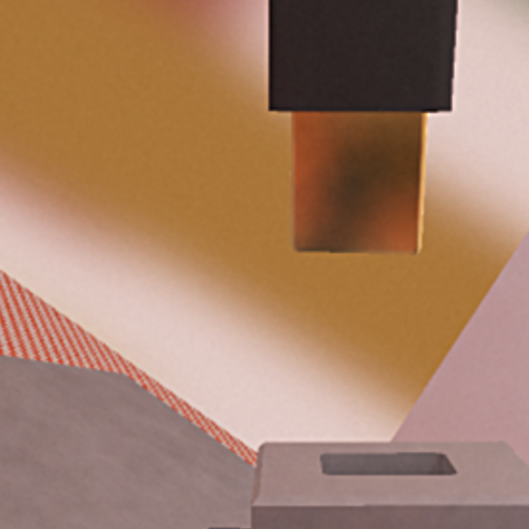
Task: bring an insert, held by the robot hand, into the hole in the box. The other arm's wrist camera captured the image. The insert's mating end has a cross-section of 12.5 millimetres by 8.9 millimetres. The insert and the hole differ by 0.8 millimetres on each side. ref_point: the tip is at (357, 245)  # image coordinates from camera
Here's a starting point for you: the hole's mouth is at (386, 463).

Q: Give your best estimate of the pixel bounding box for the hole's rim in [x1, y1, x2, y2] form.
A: [319, 452, 459, 475]
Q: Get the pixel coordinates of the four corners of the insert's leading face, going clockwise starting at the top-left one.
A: (302, 237), (418, 240), (417, 254), (292, 251)
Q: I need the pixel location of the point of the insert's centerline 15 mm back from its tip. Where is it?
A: (362, 84)
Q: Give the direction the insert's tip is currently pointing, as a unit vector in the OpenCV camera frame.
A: [0.00, 0.93, 0.36]
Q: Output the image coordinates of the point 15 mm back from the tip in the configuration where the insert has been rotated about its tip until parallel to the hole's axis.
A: (359, 85)
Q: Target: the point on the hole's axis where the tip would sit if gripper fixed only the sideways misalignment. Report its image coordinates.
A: (390, 243)
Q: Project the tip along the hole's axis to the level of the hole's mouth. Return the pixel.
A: (355, 475)
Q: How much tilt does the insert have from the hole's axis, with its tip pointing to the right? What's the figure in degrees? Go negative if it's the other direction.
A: -1
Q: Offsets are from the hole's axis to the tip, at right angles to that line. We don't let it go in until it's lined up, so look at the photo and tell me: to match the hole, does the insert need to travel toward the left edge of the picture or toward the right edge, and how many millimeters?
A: Toward the right edge, 3.3 mm
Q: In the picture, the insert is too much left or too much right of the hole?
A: Too much left
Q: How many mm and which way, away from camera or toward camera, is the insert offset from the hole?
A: 5.3 mm toward the camera.
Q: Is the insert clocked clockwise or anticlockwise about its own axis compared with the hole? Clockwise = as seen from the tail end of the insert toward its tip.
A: clockwise
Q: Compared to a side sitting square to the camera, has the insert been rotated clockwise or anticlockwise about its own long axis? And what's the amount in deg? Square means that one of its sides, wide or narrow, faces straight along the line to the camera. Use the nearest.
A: 3 deg clockwise
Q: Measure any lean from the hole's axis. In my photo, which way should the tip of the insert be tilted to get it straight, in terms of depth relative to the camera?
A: Toward the camera
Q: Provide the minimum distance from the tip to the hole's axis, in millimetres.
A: 6.3
